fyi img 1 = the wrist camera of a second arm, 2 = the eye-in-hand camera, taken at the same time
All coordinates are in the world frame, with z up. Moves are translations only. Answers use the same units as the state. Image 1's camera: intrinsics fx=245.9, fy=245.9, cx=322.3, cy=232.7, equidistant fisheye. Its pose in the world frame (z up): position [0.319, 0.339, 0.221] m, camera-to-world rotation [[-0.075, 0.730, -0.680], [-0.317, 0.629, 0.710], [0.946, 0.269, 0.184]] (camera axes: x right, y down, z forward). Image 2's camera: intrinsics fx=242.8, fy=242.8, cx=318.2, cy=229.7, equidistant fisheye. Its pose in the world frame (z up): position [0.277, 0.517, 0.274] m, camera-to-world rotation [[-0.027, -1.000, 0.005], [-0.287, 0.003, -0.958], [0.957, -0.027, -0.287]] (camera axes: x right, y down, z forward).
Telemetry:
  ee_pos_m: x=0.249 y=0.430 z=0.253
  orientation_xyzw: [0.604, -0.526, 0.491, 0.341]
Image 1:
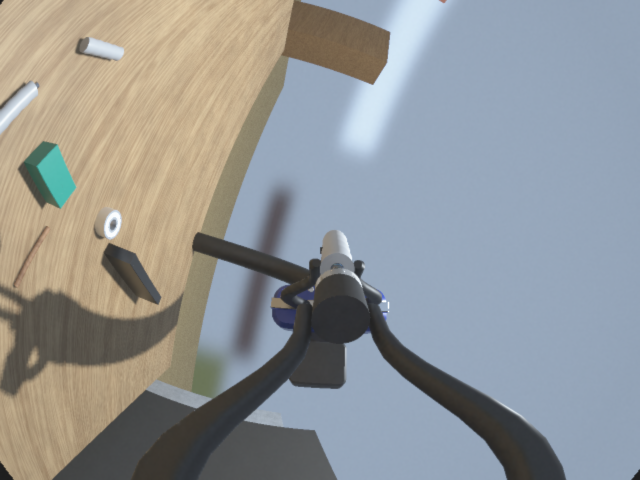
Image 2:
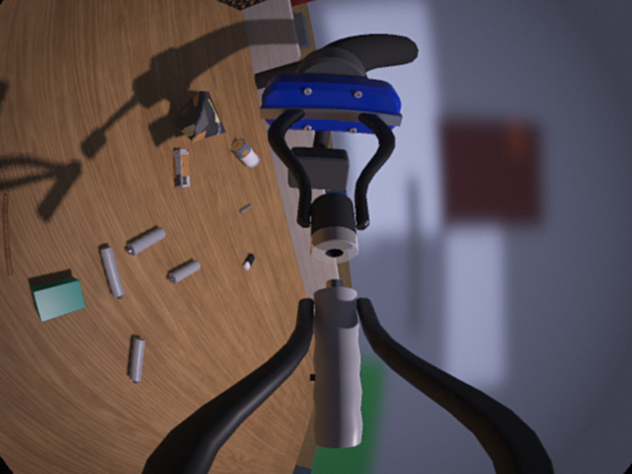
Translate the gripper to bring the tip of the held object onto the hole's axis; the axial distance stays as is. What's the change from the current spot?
x=0.001 y=0.002 z=0.001
